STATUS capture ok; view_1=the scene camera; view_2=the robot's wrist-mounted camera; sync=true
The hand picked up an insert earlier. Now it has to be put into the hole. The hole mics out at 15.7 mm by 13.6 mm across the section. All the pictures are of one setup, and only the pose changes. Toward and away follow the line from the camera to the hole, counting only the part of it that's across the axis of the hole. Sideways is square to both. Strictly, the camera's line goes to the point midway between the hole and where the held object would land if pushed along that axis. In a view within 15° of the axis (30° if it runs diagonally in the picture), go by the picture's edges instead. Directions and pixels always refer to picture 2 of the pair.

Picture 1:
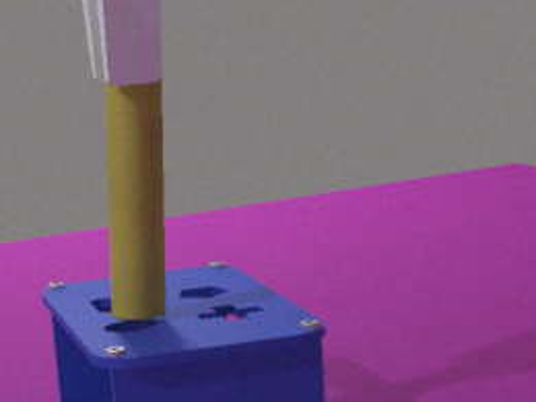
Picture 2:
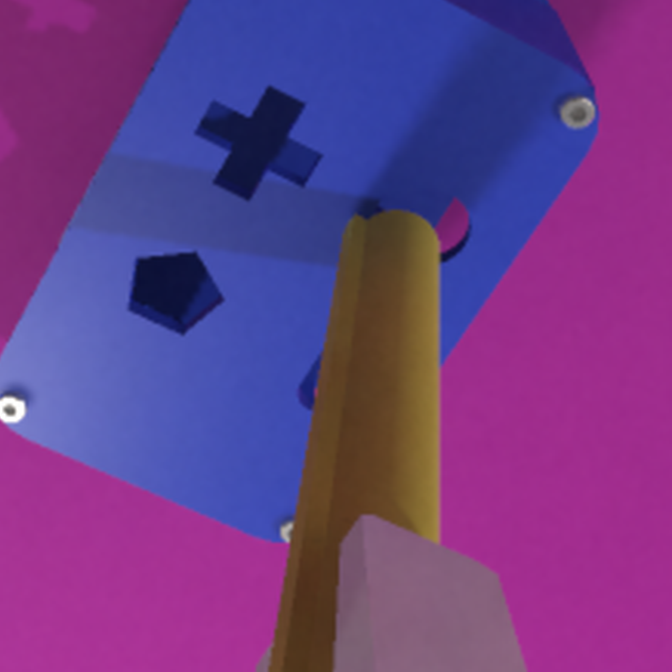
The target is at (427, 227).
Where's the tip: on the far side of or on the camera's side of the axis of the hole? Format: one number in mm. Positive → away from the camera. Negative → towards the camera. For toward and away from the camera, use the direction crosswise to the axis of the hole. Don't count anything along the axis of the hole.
1.8
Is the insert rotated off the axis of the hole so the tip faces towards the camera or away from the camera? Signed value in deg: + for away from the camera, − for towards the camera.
1

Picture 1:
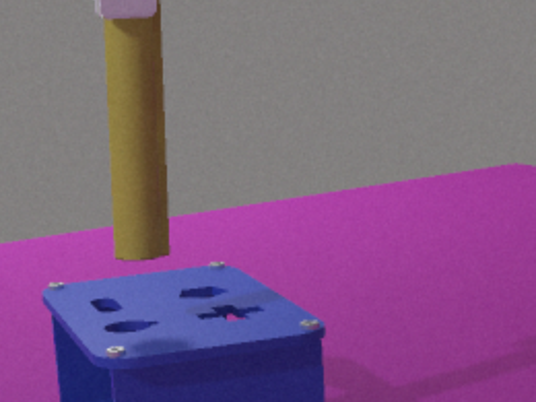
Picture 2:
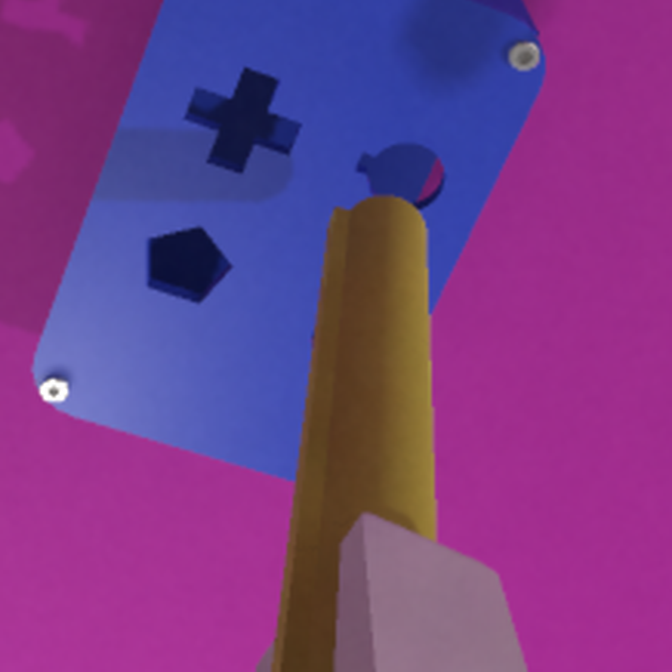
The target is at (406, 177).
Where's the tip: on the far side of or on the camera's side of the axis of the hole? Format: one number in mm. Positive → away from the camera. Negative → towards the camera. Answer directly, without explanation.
-1.8
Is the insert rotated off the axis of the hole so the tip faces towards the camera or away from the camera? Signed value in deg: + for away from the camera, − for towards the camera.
-1

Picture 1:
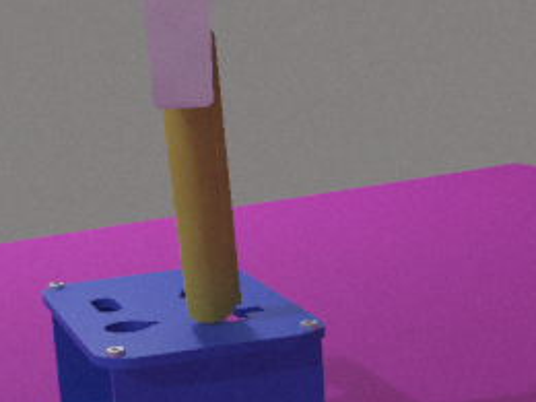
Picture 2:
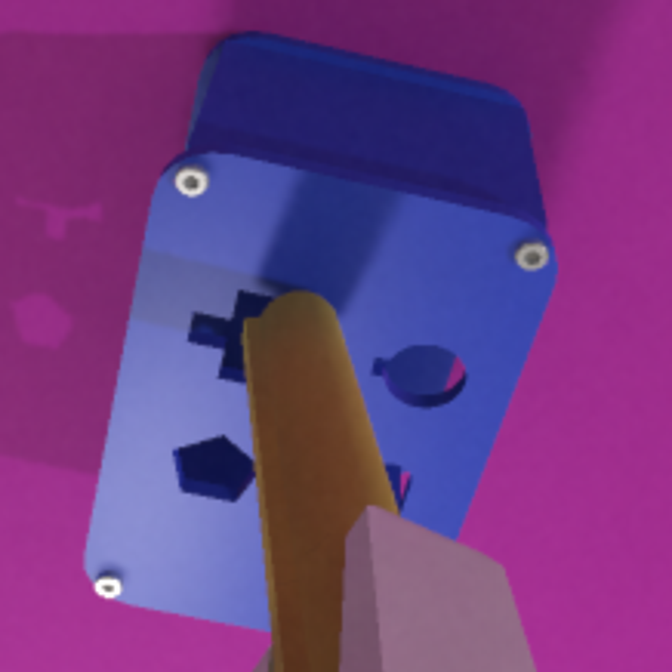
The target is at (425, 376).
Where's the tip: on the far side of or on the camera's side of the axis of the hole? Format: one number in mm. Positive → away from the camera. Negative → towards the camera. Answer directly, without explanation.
-10.8
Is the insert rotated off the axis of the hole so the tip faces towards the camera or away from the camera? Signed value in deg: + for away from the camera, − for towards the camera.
18

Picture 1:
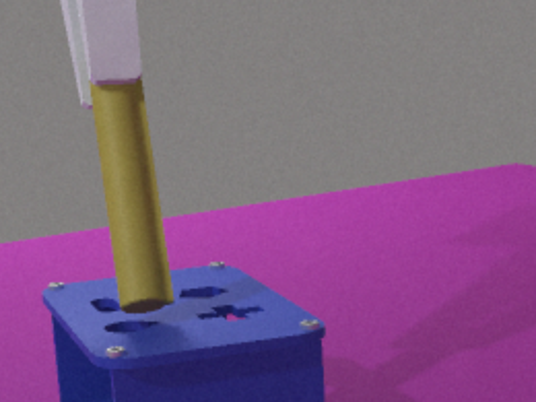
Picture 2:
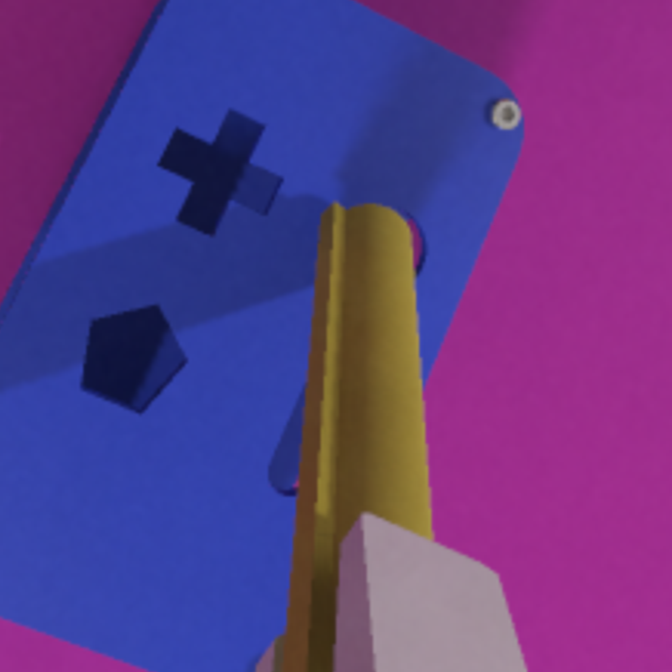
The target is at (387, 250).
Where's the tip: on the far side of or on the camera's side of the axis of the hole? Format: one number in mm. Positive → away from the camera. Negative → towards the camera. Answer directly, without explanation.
-5.0
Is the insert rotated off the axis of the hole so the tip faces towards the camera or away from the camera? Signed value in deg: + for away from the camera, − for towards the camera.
4

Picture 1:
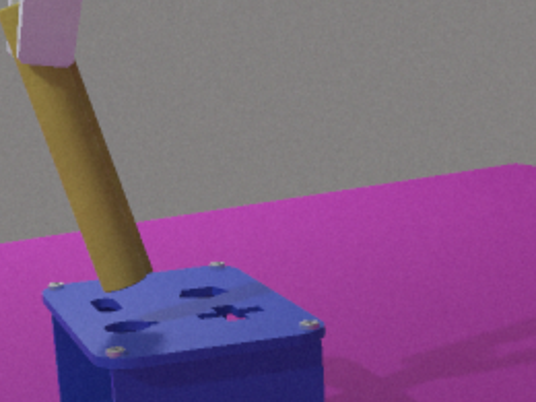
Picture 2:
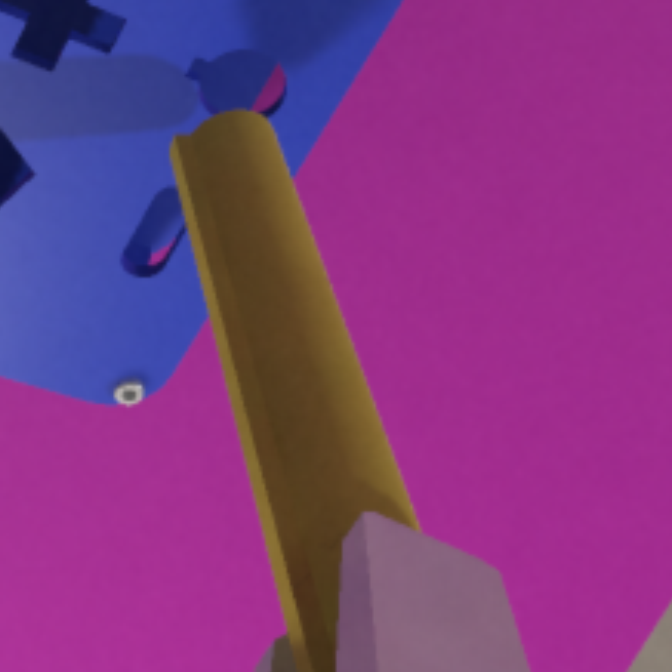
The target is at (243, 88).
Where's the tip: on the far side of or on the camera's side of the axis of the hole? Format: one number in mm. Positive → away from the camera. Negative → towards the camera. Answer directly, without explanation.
2.1
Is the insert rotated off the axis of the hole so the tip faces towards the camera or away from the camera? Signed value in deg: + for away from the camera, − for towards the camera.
-11

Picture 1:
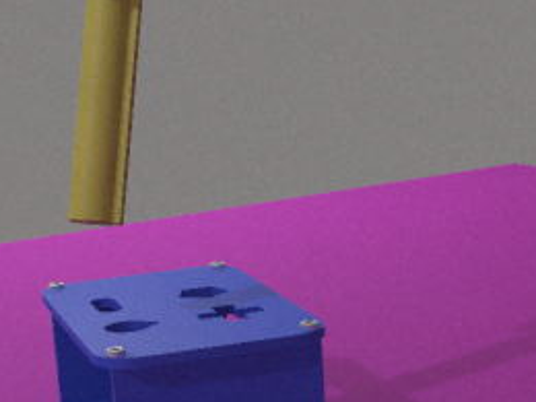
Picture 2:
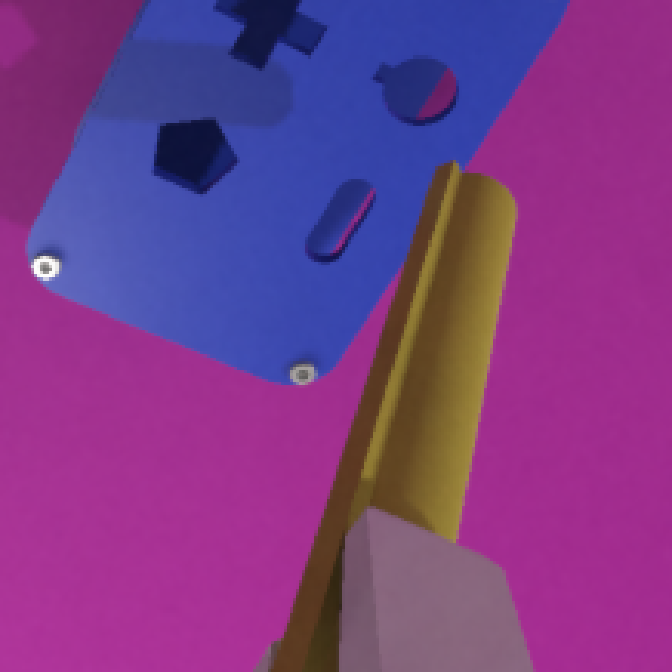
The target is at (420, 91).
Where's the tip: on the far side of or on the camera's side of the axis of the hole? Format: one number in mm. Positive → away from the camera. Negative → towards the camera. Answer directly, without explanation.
6.2
